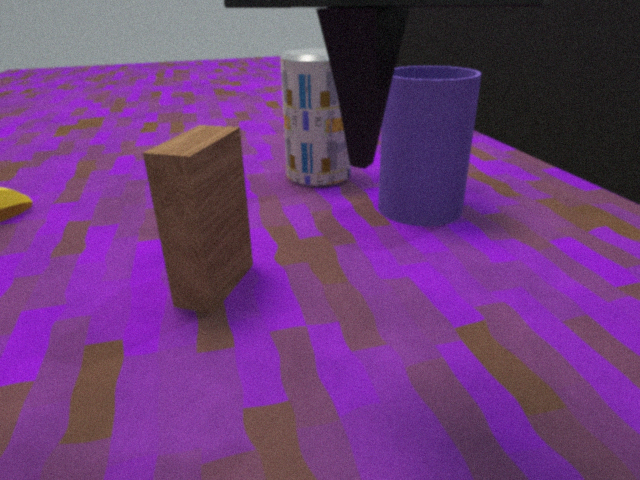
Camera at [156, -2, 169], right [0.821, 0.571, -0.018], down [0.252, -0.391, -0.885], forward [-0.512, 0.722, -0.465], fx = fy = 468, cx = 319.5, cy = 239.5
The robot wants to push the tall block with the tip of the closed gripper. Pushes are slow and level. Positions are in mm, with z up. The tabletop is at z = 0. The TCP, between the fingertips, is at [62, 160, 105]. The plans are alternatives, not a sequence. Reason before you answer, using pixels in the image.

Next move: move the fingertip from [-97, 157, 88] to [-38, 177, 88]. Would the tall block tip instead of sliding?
Center of mass: [206, 217]
Path: [129, 149] to [222, 156]
The push is 88 mm up, and the edge of the base is 14 mm past the center of mass.
Tipping takes table friction over about 0.2, and most tables have more.
Answer: Yes.

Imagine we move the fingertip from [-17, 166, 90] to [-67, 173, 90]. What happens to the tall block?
Center of mass: [206, 217]
Path: [235, 165] to [183, 147]
The push is 90 mm up, and the edge of the base is 16 mm past the center of mass.
Tipping takes table friction over about 0.2, and most tables have more.
Answer: It starts to tip over.

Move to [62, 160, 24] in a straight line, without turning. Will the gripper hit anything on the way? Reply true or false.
Path of the gripper's tip: [361, 166] to [357, 323]
Height above the table: 105 mm to 24 mm
Nothing is in the way.
Answer: false

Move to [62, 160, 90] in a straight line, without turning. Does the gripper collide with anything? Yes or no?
Path of the gripper's tip: [361, 166] to [360, 200]
Height above the table: 105 mm to 90 mm
Nothing is in the way.
Answer: No
